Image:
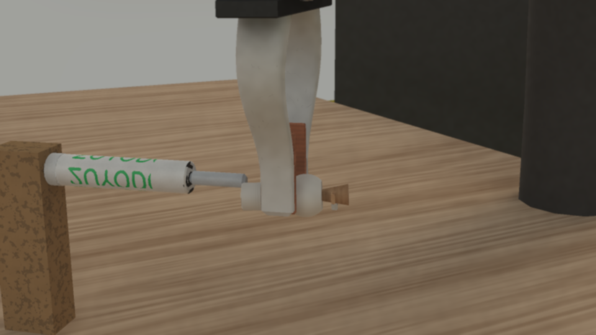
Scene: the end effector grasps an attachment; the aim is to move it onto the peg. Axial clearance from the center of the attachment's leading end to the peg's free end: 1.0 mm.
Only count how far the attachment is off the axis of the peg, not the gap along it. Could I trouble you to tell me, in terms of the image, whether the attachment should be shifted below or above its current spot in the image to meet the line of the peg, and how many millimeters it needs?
Above, 6.6 mm

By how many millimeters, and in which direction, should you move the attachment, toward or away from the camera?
7.3 mm away from the camera

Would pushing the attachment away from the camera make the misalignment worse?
No

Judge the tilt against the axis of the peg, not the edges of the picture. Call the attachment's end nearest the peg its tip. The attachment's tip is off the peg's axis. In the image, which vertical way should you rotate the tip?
Up

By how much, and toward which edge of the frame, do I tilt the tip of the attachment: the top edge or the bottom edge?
4.9° toward the top edge

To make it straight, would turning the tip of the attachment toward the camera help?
No

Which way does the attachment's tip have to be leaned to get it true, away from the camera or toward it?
Away
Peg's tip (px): [246, 181]
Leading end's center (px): [242, 196]
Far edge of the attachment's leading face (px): [244, 197]
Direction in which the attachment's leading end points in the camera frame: [-1.00, 0.02, 0.08]
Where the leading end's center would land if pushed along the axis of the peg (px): [240, 196]
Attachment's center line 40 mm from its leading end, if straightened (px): [339, 203]
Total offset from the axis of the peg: 9.8 mm
